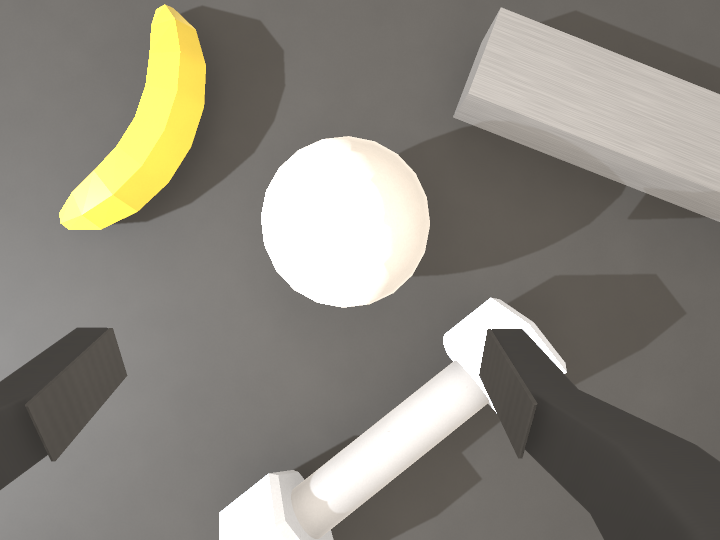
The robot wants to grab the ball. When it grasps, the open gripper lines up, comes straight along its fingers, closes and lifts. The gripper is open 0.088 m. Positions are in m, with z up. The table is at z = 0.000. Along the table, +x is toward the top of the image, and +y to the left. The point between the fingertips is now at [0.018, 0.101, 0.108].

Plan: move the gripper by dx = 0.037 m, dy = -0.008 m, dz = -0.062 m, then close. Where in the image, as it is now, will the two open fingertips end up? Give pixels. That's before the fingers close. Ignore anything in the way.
[235, 231] and [447, 233]

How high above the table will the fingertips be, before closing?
0.046 m

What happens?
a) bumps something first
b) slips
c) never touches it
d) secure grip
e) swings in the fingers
d

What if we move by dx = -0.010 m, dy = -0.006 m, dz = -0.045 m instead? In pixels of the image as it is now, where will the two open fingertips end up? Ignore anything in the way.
[214, 353] and [454, 353]

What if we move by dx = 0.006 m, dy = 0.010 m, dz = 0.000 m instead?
[77, 325] and [441, 326]

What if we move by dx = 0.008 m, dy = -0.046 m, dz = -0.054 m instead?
[327, 302] and [549, 303]

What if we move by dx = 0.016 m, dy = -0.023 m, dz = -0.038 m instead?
[257, 283] and [508, 285]

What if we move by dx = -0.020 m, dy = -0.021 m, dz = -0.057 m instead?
[263, 373] and [483, 373]

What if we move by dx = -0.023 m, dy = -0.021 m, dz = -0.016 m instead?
[228, 422] and [534, 421]
